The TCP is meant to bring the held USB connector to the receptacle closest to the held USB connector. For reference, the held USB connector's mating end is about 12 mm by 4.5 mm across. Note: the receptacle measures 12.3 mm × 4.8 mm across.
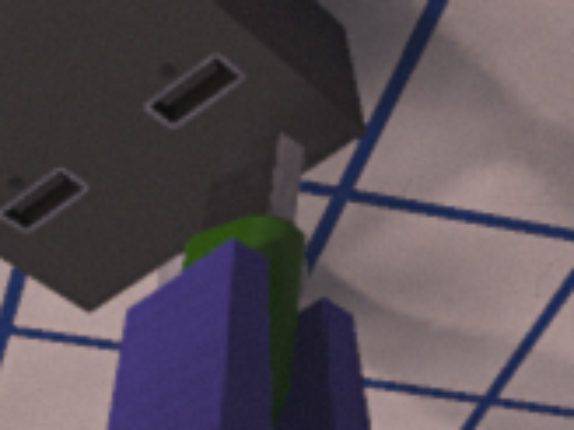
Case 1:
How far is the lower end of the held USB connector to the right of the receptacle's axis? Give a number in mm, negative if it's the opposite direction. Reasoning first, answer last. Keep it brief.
Tip at (258, 152), receptacle at (194, 91)
Gap along the axis ≈ 10.2 mm
Pushed straight in, it lands at (253, 98)
Its miss has a component of 58.8 px to the right
Scale that way ≈ 7.53 px/mm
Offset = 58.8 / 7.53 = 7.8 mm
Answer: +7.8

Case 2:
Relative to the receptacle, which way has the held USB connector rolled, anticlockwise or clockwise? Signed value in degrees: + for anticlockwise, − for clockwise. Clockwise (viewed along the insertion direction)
+3

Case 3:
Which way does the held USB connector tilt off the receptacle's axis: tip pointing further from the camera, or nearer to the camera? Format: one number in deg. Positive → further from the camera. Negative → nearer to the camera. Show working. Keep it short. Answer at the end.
Tip at (258, 152)
10 mm back along its center line: (247, 224)
If it were straight, that would be at (264, 212)
The difference has a component of 13.9 px further from the camera
At about 5.77 px/mm, that's 13.9 / 5.77 = 2.4 mm
Its back end leans asin(2.4 / 10) = 14° that way, so its tip points nearer to the camera
Answer: -14

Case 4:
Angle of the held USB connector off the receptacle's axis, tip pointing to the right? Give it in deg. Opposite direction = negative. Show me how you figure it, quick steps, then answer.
Tip at (258, 152)
10 mm back along its center line: (247, 224)
If it were straight, that would be at (264, 212)
The difference has a component of 16.7 px to the left
At about 8.38 px/mm, that's 16.7 / 8.38 = 2.0 mm
Its back end leans asin(2.0 / 10) = 12° that way, so its tip points to the right
Answer: +12

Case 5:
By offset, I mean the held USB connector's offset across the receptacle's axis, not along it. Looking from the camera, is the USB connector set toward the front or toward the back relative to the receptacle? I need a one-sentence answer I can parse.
It is set toward the back.

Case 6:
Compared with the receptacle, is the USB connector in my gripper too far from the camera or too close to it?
It's too far from the camera.
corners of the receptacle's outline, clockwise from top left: (148, 106), (216, 56), (240, 76), (173, 125)
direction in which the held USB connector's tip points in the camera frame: [0.15, -0.75, 0.64]
